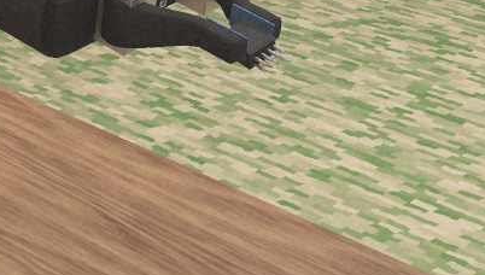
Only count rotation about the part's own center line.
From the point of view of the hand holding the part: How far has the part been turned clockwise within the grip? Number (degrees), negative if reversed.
14
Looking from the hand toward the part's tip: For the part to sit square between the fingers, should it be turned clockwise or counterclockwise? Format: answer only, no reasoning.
counterclockwise
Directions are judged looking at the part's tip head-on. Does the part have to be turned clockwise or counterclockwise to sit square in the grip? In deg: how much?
clockwise, 14°
